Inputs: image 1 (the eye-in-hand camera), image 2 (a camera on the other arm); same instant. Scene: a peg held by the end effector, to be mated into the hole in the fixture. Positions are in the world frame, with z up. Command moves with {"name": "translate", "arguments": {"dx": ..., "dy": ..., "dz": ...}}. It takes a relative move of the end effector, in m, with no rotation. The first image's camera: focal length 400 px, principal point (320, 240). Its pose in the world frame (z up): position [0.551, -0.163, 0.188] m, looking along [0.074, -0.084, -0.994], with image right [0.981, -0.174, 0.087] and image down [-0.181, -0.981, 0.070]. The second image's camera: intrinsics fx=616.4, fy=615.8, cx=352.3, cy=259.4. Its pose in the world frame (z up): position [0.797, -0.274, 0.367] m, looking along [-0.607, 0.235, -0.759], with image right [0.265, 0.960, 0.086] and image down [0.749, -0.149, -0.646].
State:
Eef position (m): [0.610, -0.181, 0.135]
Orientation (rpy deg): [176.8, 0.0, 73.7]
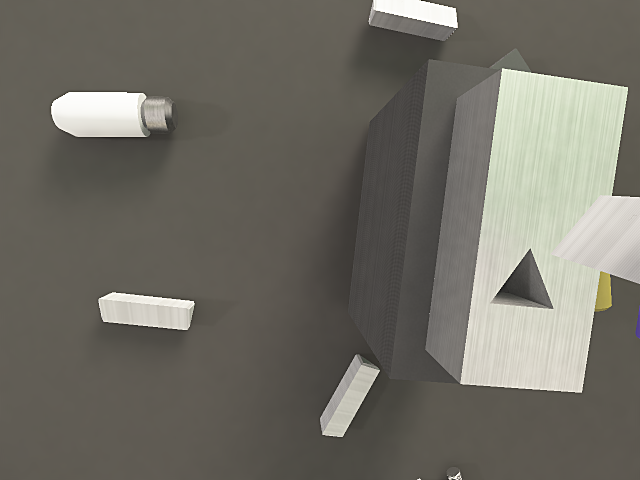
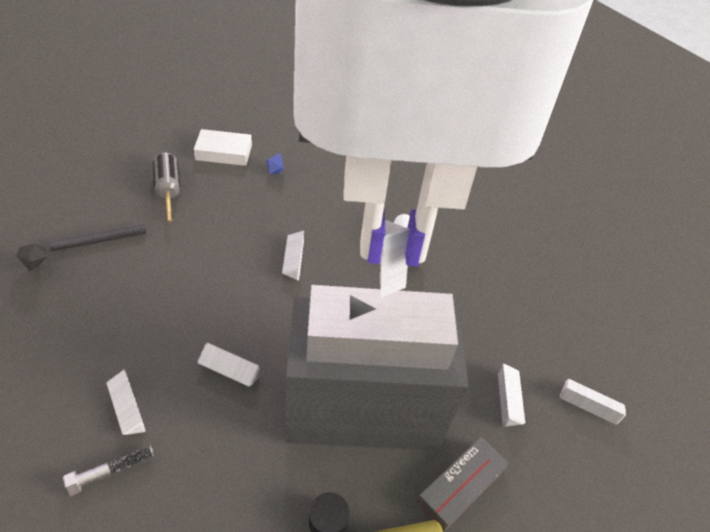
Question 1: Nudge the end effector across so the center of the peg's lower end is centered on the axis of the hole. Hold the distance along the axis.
{"name": "translate", "arguments": {"dx": -0.004, "dy": -0.014, "dz": 0.000}}
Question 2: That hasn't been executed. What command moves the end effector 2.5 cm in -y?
{"name": "translate", "arguments": {"dx": 0.000, "dy": -0.025, "dz": 0.000}}
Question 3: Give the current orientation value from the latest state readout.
[176.8, 0.0, 73.7]
